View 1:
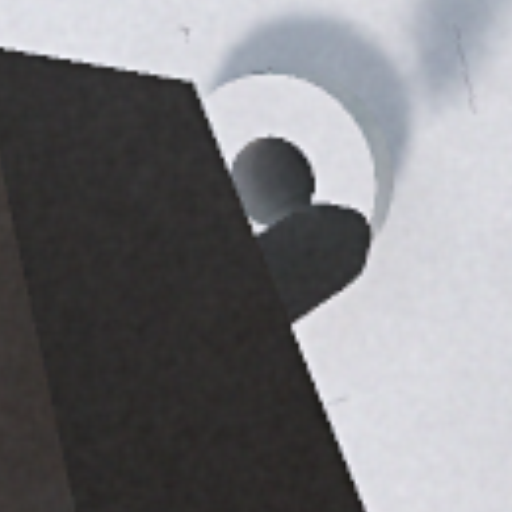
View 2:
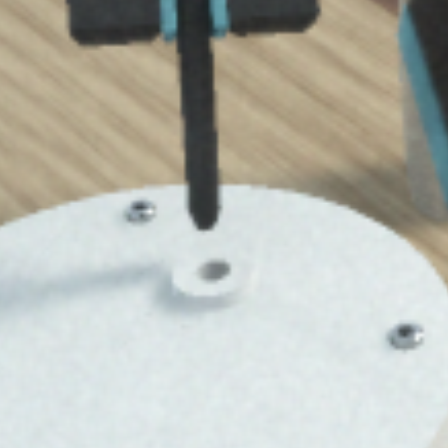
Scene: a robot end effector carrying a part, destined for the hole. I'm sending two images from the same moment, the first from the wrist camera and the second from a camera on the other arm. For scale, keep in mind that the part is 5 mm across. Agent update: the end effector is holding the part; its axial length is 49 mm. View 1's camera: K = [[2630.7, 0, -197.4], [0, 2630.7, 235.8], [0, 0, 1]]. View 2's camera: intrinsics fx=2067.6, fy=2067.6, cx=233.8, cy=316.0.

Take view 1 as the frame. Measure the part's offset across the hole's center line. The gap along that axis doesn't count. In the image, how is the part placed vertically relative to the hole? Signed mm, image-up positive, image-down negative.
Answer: -4 mm
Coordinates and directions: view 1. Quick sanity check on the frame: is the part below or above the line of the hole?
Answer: Below
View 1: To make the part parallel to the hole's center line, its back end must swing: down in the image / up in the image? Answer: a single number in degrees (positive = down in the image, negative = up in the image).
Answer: -5
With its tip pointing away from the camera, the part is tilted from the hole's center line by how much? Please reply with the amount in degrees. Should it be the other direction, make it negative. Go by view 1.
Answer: -4
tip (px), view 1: (346, 232)
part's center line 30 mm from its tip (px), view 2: (195, 49)
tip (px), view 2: (205, 225)
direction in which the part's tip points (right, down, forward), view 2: [0.04, 0.81, 0.59]
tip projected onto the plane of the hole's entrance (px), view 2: (209, 247)
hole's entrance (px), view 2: (213, 270)
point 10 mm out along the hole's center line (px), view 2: (202, 215)
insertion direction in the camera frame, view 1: [0.54, -0.16, 0.83]
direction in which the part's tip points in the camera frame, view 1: [0.56, -0.26, 0.79]
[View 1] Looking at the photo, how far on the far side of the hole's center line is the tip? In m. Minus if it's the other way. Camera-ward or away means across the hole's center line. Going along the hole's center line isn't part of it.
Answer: -0.005
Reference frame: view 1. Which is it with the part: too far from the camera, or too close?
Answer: Too close to the camera, 5 mm.
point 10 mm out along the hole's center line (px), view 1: (200, 207)
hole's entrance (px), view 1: (271, 181)
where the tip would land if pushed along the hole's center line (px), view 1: (372, 221)
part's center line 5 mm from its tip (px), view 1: (309, 256)
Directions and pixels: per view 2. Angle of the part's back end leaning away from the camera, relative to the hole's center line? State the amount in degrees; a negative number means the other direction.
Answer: 0
